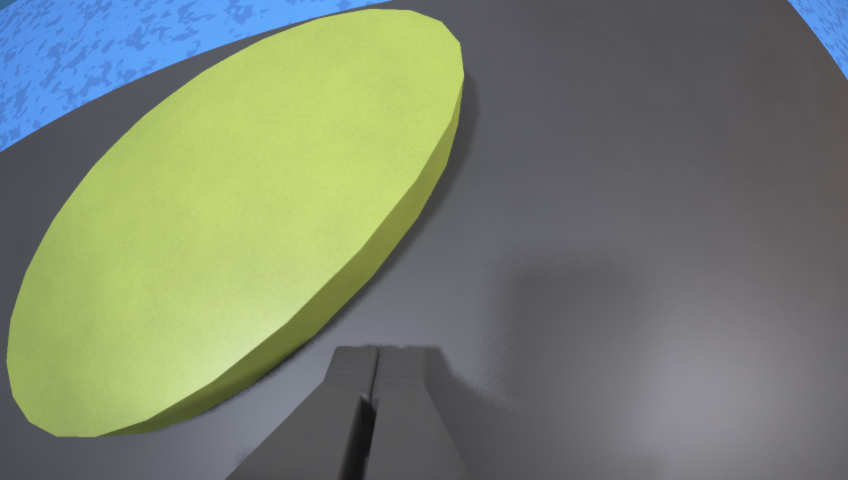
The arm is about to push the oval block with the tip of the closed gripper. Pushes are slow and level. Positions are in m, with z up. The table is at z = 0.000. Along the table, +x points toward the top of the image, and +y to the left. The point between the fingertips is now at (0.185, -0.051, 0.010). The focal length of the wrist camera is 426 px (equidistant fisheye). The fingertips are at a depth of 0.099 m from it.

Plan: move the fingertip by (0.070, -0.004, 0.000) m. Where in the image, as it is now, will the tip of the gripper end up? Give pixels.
(402, 130)

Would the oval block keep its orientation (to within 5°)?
No.
